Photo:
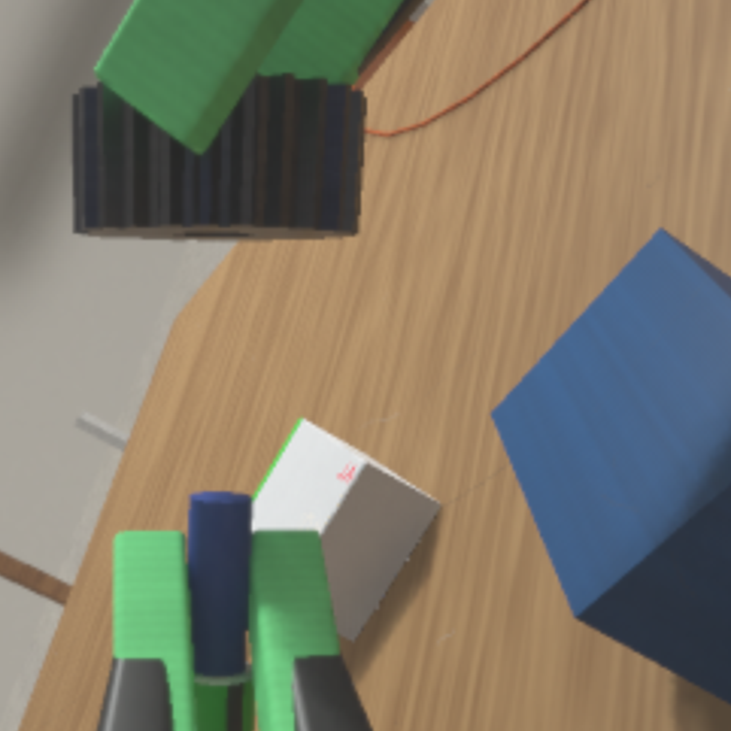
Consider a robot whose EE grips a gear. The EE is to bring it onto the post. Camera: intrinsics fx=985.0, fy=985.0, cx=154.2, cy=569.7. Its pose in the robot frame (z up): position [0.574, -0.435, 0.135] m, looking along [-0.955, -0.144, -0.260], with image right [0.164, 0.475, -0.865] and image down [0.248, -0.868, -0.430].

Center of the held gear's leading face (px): (214, 234)
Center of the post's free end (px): (221, 496)
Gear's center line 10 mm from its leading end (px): (216, 149)
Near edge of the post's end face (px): (221, 502)
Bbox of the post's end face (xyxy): [189, 491, 253, 502]
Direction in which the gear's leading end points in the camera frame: [-0.01, 0.96, 0.27]
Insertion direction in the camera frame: [-0.02, 0.97, 0.25]
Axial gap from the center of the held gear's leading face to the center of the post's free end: 32 mm
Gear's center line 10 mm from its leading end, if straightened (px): (217, 150)
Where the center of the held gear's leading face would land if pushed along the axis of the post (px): (207, 481)
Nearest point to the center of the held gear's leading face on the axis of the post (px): (230, 226)
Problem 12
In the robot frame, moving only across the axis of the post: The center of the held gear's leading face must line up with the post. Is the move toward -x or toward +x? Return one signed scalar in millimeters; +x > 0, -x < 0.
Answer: 12
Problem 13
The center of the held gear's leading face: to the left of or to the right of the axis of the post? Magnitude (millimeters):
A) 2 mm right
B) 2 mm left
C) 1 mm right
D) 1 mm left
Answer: B
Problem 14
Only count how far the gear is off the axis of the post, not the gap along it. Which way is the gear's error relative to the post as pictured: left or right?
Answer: Left
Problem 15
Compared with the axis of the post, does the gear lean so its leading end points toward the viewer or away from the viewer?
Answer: Away
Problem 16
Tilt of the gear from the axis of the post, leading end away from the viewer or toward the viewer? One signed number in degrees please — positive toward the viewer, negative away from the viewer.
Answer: -2
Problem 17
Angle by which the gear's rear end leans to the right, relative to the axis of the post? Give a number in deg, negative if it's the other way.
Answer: 0
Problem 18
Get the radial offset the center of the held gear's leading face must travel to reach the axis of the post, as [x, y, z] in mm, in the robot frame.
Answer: [11.7, -0.4, 0.7]
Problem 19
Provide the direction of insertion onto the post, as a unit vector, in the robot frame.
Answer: [0.00, -0.88, -0.47]
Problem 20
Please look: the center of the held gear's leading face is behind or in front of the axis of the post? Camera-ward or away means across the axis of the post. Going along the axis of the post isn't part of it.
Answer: Behind
